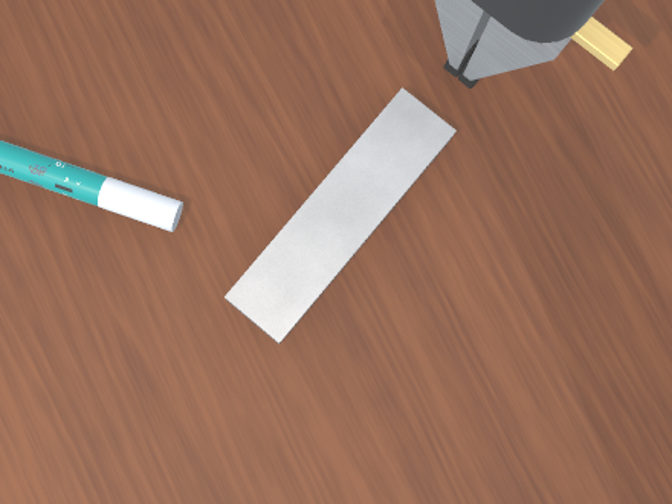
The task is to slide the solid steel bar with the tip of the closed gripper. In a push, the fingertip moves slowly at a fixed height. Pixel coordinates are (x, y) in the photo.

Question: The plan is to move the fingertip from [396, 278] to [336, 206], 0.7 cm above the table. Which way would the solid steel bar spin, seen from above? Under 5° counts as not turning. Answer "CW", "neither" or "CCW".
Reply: neither
